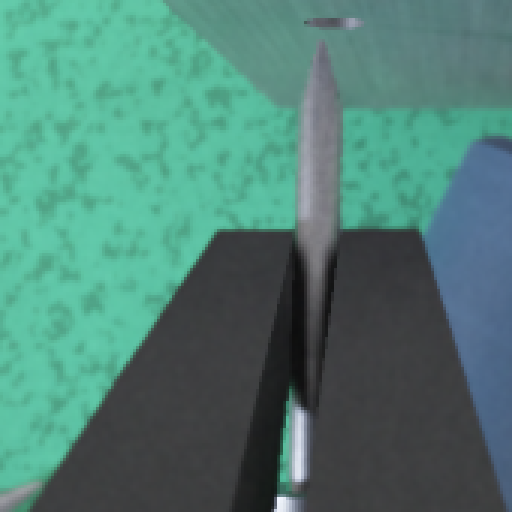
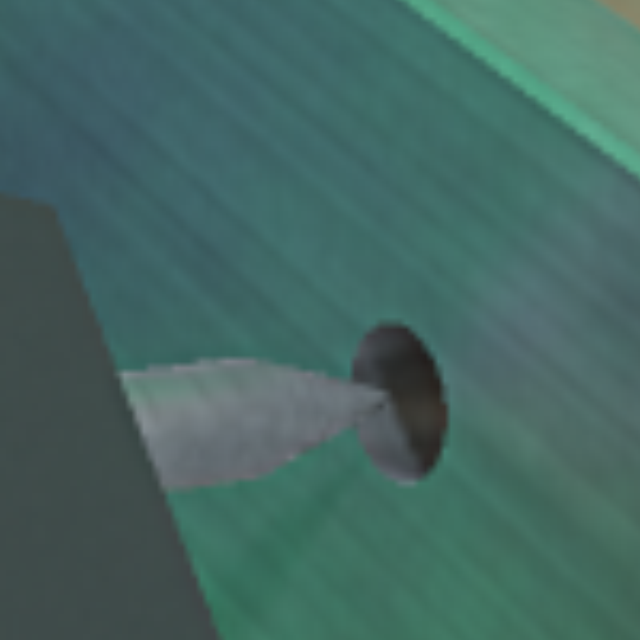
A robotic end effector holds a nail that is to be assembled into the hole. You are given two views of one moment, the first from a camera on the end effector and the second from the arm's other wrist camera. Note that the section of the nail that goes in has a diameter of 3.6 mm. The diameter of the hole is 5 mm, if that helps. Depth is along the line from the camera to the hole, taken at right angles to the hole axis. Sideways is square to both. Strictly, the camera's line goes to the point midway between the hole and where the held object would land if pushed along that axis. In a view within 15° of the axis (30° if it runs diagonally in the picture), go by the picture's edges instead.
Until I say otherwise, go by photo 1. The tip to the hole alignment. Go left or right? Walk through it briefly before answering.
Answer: Tip at [322, 40], hole at [335, 23]
Gap along the axis ≈ 1.6 mm
Pushed straight in, it lands at [322, 21]
Its miss has a component of 12.8 px left
Scale that way ≈ 12.46 px/mm
Offset = 12.8 / 12.46 = 1.0 mm
Answer: Right
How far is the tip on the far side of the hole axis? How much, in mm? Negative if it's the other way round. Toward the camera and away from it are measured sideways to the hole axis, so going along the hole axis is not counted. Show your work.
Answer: Photo 1: tip at [322, 40], hole at [335, 23]
Photo 2: tip at [383, 397], hole at [397, 402]
Let g be the gap along the axis, d the offset away from photo 1's camera, and s the offset to the right in photo 1
s ≈ -1.0 mm
In photo 1 it looks 1.4 mm out along the axis: 0.98 g + 0.18 d = 1.4
In photo 2 it looks -0.2 mm across the axis (down is positive): -0.66 d + 0.75 s = -0.2
Solving: g = 1.6 mm, d = -0.8 mm
Answer: -0.8
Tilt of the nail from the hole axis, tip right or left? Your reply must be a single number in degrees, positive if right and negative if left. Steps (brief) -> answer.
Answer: Tip at [322, 40]
20 mm back along its center line: [316, 308]
If it were straight, that would be at [316, 308]
The difference has a component of 0.0 px right
At about 13.45 px/mm, that's 0.0 / 13.45 = 0.0 mm
Its rear end leans asin(0.0 / 20) = 0° that way
Answer: 0
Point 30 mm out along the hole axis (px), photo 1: [327, 430]
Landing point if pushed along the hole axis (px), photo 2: [421, 392]
